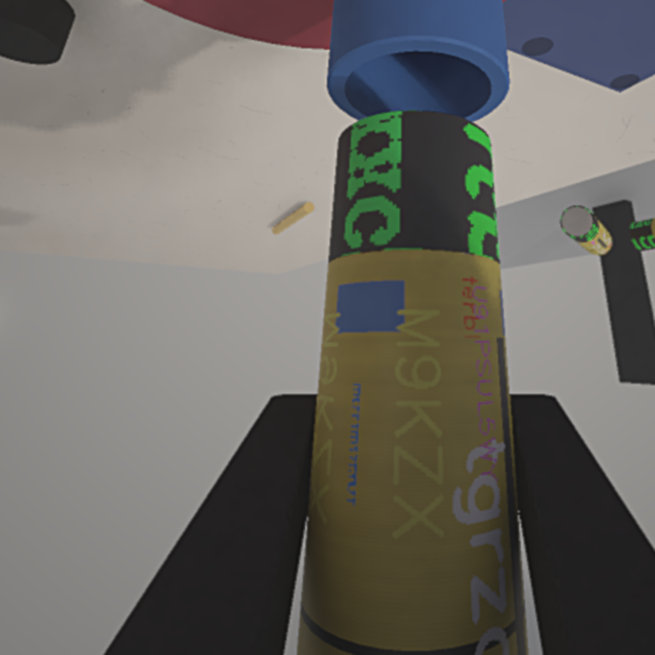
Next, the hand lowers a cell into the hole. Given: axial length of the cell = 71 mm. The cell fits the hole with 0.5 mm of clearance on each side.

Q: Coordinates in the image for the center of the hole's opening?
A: [417, 94]
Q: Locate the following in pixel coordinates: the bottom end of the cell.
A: [414, 145]
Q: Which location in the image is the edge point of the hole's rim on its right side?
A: [491, 94]
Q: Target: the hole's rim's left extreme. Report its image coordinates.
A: [345, 94]
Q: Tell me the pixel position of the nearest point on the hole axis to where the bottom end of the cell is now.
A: [418, 151]
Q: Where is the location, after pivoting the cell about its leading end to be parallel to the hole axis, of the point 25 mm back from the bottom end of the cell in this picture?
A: [414, 341]
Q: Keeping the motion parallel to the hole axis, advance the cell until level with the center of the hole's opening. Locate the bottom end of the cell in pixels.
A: [414, 87]
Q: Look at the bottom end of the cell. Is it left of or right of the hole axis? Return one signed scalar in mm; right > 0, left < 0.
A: -1
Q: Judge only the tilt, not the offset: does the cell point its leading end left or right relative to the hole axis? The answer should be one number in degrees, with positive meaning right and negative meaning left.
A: 0.1
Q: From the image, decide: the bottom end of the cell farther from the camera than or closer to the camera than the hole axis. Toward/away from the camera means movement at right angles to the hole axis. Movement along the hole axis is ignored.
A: Closer
